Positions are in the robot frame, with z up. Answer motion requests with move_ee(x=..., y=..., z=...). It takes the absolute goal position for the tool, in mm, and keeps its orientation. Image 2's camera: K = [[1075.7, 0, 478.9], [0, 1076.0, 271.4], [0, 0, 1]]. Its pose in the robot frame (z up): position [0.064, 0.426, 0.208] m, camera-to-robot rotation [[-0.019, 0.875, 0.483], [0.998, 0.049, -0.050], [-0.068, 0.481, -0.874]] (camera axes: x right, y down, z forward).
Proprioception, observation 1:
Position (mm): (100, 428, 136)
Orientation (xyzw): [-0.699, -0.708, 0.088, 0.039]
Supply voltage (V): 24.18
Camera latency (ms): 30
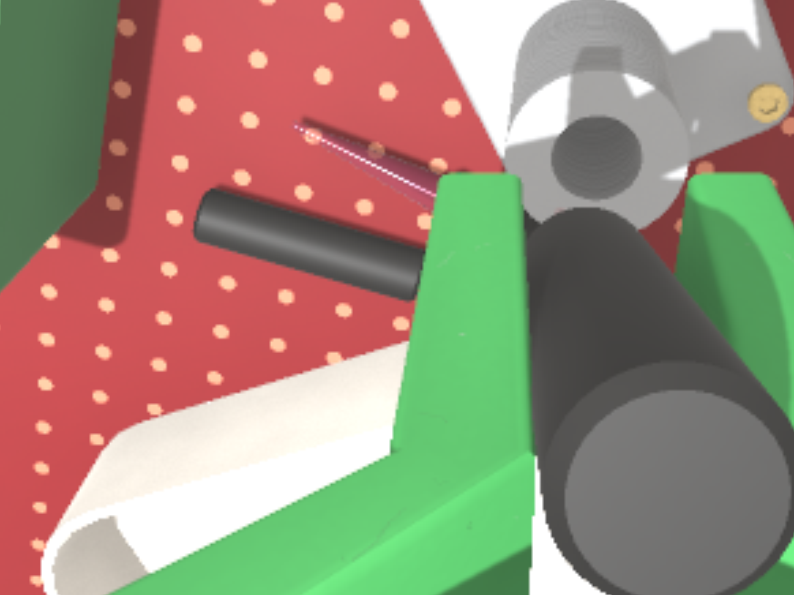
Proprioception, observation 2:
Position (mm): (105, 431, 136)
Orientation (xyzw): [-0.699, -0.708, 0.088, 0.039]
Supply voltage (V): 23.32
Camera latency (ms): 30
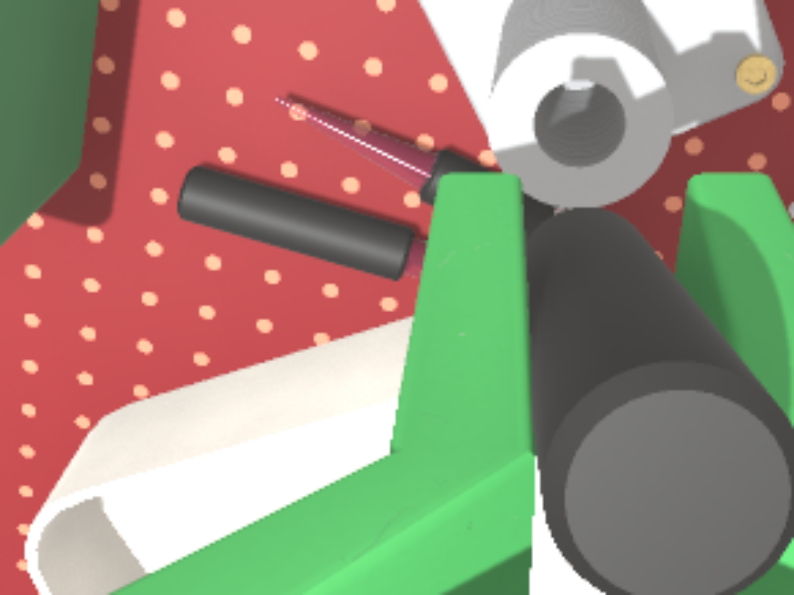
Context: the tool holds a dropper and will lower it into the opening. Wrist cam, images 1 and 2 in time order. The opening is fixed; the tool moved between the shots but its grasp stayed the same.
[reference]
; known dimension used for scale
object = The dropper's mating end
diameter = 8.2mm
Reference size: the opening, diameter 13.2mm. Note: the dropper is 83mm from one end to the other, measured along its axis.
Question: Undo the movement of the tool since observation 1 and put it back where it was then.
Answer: move_ee(x=100, y=428, z=136)
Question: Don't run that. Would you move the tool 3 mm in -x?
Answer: move_ee(x=102, y=431, z=136)
